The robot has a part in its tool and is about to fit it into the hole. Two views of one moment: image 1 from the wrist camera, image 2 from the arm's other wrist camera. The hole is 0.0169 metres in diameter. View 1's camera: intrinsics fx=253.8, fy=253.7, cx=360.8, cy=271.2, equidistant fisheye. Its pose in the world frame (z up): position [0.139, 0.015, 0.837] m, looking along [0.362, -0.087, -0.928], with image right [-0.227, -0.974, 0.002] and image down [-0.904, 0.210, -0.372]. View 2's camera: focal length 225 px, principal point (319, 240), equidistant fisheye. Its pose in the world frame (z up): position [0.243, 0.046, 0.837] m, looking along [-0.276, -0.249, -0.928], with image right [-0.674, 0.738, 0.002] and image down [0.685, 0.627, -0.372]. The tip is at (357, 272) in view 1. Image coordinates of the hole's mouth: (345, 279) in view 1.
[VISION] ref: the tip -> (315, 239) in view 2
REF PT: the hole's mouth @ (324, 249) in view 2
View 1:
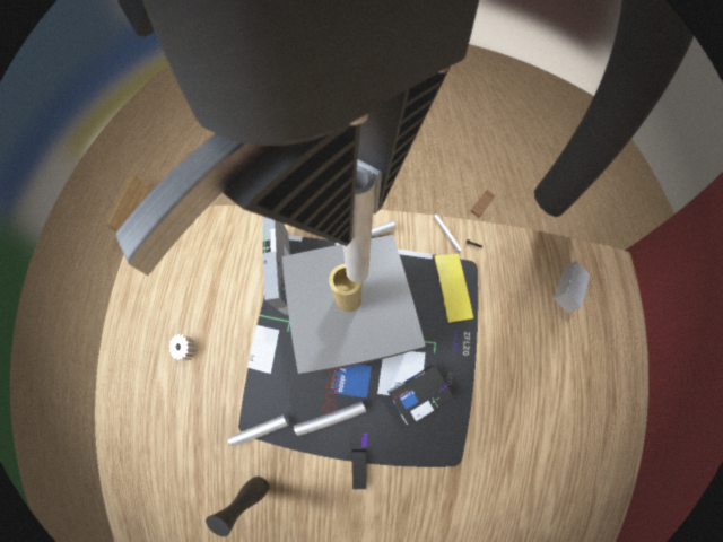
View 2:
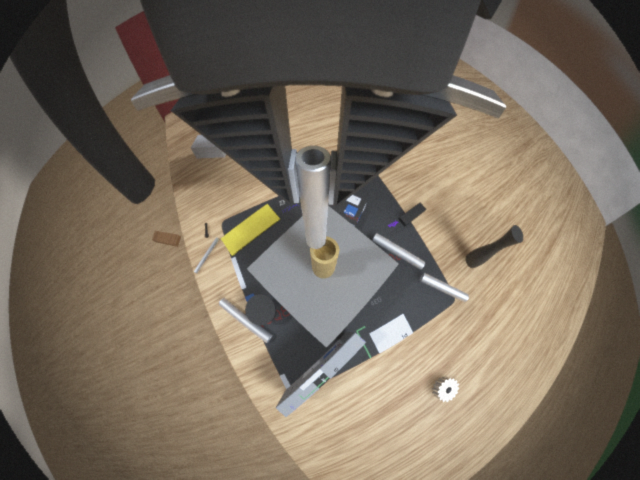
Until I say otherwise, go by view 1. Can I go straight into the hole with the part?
No. Move the part 8.4 mm to the left and 1.5 mm nearer to the camera. Then push it straight in.

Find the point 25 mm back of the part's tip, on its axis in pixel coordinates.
(357, 255)

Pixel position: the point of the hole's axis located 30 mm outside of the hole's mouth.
(342, 260)

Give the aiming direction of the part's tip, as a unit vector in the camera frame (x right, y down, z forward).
[0.00, 0.37, 0.93]

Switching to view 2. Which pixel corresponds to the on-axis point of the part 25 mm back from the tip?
(315, 224)

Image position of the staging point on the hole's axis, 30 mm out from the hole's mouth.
(325, 233)

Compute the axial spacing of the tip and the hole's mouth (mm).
6.8

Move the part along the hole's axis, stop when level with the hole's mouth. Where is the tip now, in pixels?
(316, 243)

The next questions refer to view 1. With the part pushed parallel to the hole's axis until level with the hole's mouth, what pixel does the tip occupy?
(357, 275)
